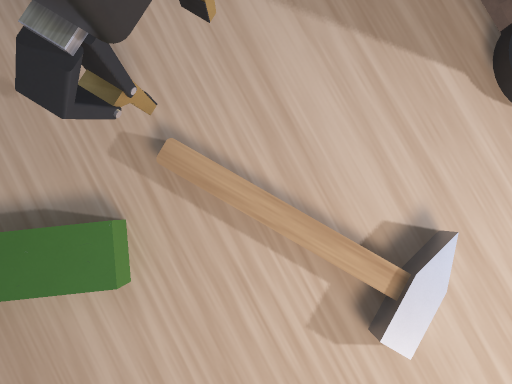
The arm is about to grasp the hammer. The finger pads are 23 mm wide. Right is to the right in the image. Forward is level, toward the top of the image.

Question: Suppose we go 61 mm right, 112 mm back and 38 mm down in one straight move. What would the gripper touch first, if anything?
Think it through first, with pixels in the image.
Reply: Path of the gripper's tip: (169, 54) to (258, 218)
Height above the table: 50 mm to 11 mm
Nothing is in the way.
Answer: Nothing
